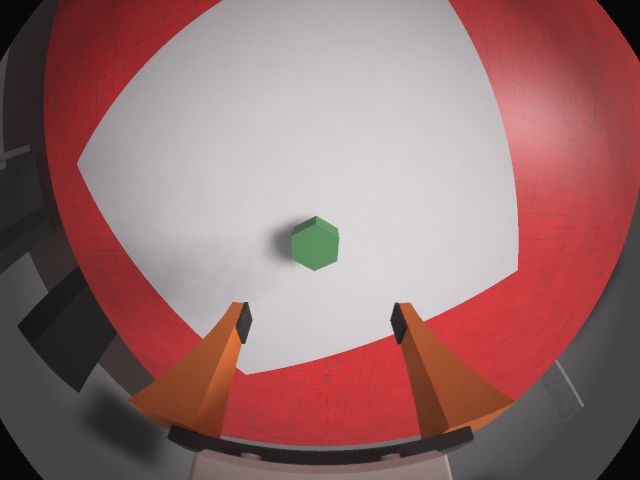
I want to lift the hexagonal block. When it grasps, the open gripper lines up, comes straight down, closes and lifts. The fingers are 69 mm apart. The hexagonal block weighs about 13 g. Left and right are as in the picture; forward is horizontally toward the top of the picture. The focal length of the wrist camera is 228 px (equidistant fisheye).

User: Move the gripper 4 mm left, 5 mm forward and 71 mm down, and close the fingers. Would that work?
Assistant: Yes
